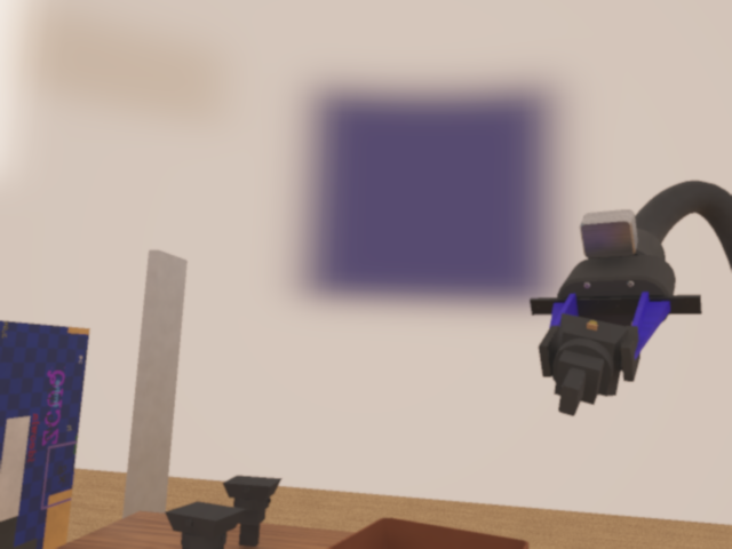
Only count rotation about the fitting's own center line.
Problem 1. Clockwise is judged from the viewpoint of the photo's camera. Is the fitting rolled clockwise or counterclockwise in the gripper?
clockwise

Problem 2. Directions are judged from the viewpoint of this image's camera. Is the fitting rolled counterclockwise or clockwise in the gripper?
clockwise
